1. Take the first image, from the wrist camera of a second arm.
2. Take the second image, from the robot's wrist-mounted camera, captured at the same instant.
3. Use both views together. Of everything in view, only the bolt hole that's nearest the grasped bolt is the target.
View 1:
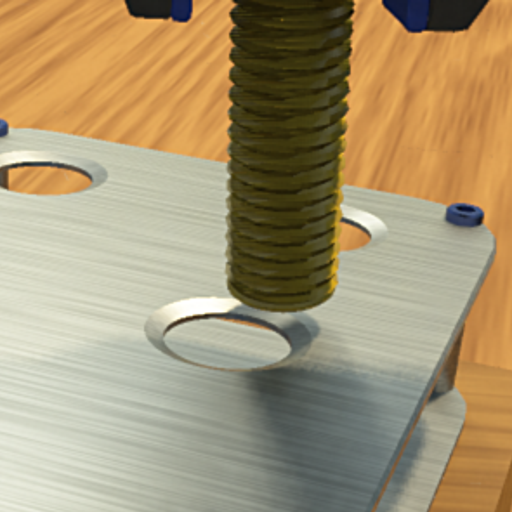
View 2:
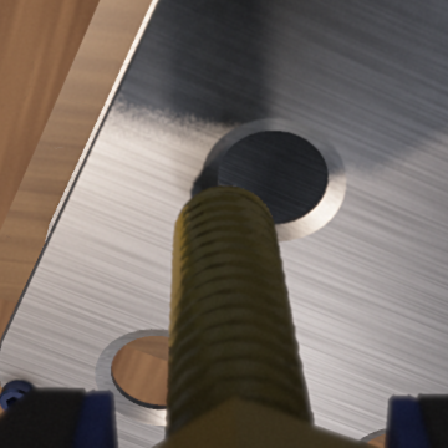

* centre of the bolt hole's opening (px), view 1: (228, 332)
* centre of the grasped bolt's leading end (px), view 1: (281, 286)
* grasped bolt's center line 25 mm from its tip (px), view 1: (290, 56)
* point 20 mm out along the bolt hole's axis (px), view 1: (244, 146)
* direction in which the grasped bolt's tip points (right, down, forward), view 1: [0.00, 0.83, 0.56]
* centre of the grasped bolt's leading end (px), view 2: (224, 228)
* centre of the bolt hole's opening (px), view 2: (273, 182)
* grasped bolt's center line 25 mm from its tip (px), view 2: (238, 412)
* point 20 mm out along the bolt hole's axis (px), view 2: (281, 314)
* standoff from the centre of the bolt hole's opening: 3.6 mm
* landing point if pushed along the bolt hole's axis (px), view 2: (225, 208)
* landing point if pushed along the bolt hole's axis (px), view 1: (277, 318)
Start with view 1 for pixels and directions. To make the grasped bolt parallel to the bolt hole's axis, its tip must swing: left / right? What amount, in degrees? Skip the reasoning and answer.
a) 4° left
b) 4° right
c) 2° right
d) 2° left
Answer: a
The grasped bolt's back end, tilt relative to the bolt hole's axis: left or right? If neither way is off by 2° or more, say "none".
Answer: left
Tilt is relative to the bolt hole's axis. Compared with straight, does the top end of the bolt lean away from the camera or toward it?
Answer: toward
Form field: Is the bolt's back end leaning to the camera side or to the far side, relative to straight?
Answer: The back end leans 6° to the camera side.
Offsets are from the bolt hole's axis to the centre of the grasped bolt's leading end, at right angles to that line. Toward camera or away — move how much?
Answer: 4.8 mm toward the camera.
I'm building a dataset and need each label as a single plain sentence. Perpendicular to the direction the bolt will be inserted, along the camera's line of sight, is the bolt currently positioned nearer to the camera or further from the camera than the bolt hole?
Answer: It is positioned further from the camera.
